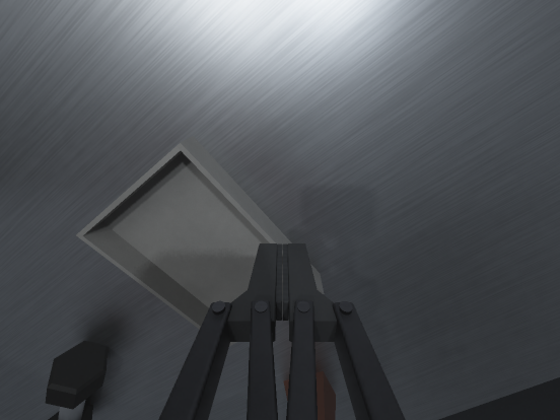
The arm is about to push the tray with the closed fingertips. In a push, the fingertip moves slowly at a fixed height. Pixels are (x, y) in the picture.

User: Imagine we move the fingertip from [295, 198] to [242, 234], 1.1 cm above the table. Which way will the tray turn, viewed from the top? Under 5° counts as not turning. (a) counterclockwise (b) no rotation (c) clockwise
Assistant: b
